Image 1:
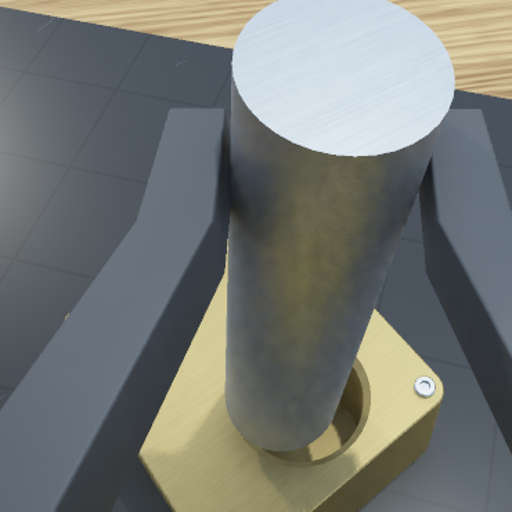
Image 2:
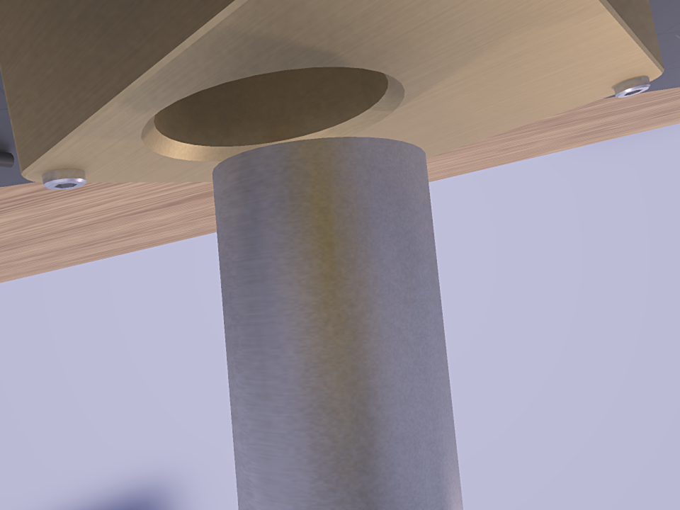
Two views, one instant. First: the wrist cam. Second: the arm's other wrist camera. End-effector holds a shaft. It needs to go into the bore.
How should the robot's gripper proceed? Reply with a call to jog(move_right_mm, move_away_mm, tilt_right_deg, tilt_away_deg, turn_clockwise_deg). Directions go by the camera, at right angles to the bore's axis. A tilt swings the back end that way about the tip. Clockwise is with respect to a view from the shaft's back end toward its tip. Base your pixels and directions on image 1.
jog(5.1, 2.0, -6, 4, 0)
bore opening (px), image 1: (301, 395)
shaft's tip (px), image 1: (282, 392)
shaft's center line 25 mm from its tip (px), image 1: (288, 356)
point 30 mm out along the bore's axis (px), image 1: (298, 347)
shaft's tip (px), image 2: (320, 169)
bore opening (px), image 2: (277, 123)
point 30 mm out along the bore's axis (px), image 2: (319, 323)
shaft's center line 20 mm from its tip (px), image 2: (333, 310)
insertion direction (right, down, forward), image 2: [-0.21, -0.98, 0.02]
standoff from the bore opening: 8.5 mm
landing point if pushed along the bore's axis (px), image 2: (308, 111)
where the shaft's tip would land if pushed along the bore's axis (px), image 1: (283, 405)
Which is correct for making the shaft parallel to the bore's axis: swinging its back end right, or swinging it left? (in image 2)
right
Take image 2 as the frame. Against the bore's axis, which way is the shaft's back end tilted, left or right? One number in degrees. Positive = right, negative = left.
-7
